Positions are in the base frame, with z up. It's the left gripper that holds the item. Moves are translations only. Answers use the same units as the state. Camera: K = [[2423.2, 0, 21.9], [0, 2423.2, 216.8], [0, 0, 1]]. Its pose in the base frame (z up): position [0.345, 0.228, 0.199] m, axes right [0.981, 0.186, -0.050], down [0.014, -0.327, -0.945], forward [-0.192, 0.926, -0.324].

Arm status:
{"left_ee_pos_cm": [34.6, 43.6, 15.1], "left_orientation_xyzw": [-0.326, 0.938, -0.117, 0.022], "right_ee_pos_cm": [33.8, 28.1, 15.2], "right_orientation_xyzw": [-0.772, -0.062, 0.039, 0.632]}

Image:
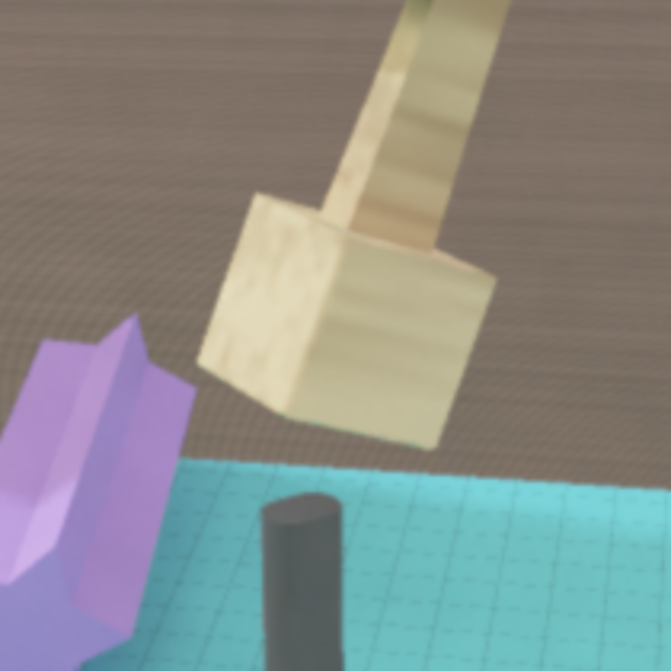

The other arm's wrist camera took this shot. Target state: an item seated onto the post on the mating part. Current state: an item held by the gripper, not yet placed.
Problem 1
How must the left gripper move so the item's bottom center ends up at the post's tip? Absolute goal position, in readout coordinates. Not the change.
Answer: [34.5, 43.6, 14.1]

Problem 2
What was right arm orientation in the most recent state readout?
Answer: [-0.772, -0.062, 0.039, 0.632]
